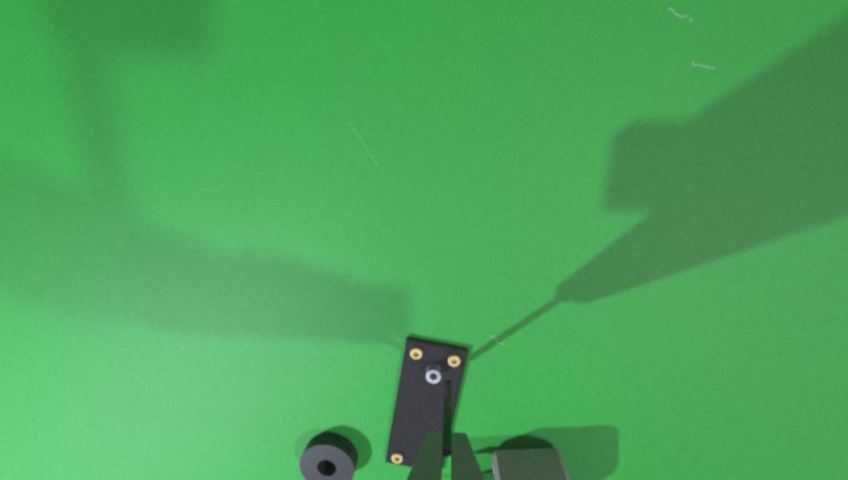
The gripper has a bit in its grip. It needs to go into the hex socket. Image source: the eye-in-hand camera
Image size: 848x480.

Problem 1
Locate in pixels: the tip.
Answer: (448, 382)
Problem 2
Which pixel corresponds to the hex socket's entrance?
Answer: (433, 376)
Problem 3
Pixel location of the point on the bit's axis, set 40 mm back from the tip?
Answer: (447, 436)
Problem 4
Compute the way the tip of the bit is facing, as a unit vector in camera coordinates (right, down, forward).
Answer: [0.07, -0.06, 1.00]
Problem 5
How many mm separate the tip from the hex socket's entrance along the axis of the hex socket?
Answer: 2.0 mm
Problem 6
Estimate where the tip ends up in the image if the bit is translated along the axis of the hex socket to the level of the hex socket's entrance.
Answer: (448, 379)
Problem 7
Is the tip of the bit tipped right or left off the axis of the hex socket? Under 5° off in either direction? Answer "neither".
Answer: neither
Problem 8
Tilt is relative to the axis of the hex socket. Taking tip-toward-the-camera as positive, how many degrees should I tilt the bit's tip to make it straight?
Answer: 10.5 degrees
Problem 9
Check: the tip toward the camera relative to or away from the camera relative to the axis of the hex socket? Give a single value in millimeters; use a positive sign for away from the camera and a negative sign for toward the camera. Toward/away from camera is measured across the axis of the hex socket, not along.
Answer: 1.0
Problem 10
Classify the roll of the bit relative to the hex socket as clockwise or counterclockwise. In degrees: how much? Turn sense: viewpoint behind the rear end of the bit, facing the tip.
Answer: Hard to tell from this view: somewhere between 1.0° counterclockwise and 37.0° counterclockwise. I'd look again from closer, or from another side.
